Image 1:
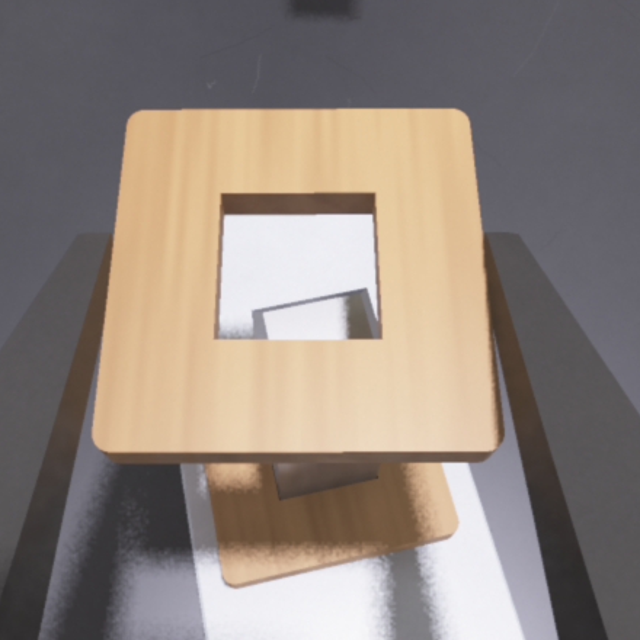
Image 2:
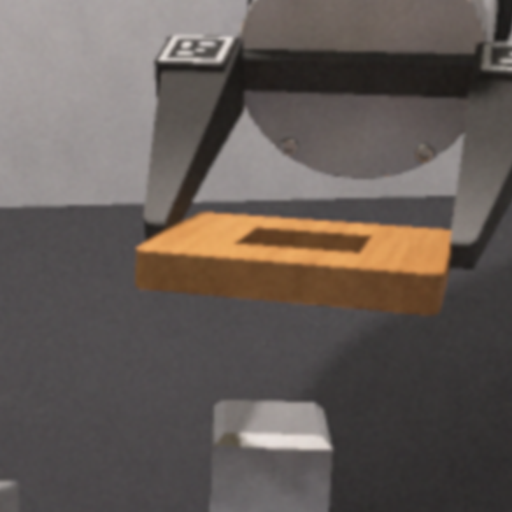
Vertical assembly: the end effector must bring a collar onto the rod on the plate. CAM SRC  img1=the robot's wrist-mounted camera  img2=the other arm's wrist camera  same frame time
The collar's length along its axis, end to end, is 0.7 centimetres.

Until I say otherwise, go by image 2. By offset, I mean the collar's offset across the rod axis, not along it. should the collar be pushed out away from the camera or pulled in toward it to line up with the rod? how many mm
pulled in toward the camera, 1.1 mm
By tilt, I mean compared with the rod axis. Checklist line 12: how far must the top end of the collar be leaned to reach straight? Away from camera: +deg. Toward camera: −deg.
-3.6°
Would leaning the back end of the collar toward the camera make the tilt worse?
No
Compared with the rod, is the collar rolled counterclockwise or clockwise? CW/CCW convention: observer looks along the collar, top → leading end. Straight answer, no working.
clockwise
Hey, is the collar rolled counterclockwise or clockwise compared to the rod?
clockwise
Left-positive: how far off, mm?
-4.8 mm
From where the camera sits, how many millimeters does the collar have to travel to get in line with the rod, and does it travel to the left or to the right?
4.8 mm, to the left
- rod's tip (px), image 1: (323, 348)
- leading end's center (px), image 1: (298, 282)
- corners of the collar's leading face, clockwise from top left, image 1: (136, 135), (460, 133), (496, 463), (101, 464)
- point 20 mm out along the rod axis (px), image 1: (326, 299)
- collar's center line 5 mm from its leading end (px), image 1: (298, 269)
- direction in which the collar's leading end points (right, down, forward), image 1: [0.01, 0.47, 0.88]
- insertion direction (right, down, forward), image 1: [0.00, 0.53, 0.85]
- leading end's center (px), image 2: (302, 276)
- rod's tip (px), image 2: (270, 417)
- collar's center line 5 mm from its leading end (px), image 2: (304, 250)
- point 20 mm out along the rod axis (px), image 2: (275, 322)
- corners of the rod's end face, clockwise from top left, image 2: (223, 400), (314, 402), (321, 436), (224, 432)
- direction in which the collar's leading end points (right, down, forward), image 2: [-0.03, 0.97, 0.25]
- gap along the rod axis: 29.4 mm
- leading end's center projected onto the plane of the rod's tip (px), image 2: (295, 416)
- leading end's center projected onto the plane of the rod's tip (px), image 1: (298, 357)
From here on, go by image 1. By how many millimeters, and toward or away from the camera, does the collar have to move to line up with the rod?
2.0 mm away from the camera.
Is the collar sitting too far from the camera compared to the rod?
No
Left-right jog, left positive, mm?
-4.5 mm
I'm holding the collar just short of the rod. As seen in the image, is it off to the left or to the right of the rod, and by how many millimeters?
To the left, 4.5 mm
